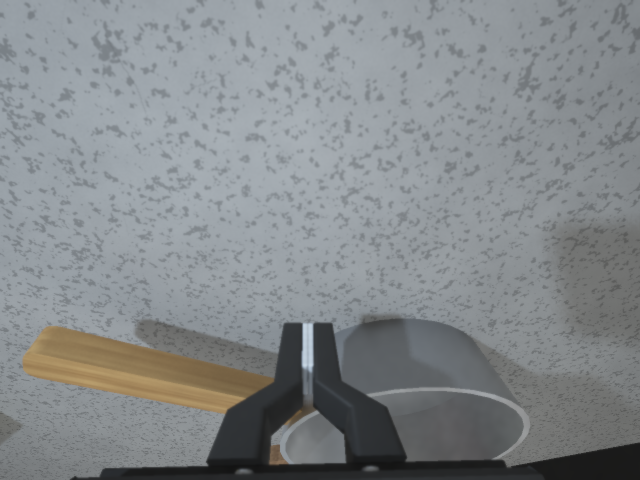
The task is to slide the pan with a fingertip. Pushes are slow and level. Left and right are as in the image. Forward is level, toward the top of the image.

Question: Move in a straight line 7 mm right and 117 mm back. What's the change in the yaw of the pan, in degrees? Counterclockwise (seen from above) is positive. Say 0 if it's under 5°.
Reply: 39
